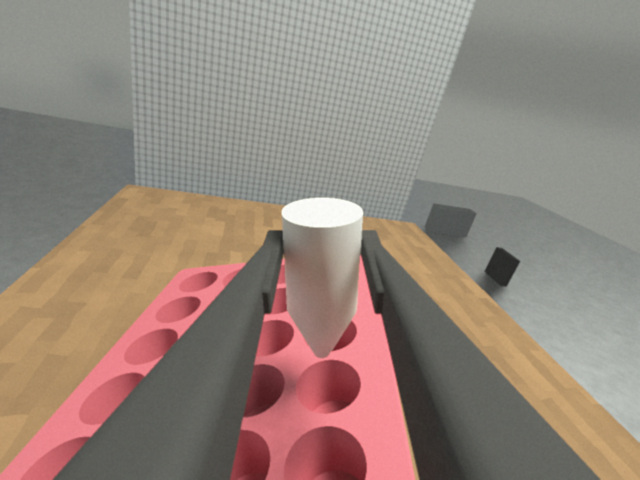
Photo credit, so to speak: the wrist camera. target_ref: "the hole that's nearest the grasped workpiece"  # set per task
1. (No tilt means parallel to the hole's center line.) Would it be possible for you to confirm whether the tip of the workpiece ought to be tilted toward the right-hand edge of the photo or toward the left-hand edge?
It ought to be tilted toward the right-hand edge.
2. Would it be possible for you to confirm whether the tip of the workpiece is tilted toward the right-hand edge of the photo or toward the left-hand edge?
It is tilted toward the left-hand edge.
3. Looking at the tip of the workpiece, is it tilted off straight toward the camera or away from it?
Away
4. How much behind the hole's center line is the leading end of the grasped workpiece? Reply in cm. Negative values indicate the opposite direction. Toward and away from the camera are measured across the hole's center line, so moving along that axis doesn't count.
-0.14
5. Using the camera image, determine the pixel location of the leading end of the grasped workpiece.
[321, 352]
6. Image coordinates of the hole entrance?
[328, 384]
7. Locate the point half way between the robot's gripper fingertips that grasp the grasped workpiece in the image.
[322, 239]
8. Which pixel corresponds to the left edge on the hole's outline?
[295, 390]
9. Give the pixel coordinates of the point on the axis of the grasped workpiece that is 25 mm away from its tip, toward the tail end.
[321, 305]
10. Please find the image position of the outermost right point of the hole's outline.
[359, 377]
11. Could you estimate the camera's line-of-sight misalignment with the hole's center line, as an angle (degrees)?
42
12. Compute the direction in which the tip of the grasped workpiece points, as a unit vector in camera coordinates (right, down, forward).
[0.00, 0.90, 0.44]
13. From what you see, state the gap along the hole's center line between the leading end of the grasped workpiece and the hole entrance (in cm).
2.08
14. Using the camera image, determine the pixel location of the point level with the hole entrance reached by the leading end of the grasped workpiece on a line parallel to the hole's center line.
[328, 386]
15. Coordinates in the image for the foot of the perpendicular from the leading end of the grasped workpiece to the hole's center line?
[321, 349]
